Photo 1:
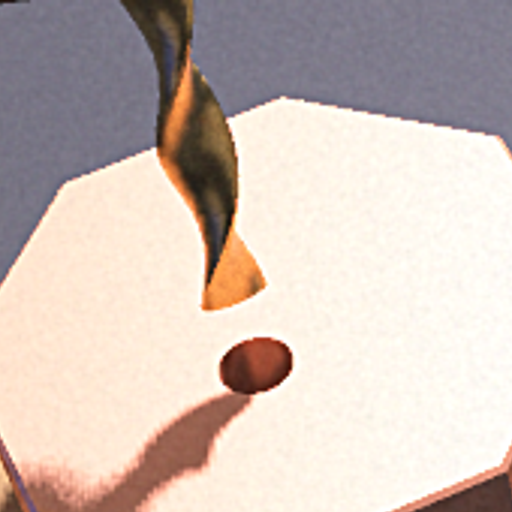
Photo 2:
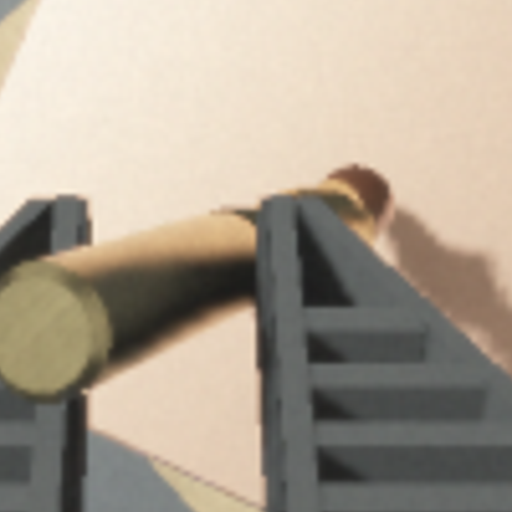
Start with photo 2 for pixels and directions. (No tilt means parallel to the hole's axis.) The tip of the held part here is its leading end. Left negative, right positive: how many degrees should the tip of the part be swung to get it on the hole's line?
-14°

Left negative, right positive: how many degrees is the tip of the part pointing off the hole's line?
14°

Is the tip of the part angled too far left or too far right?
Too far right
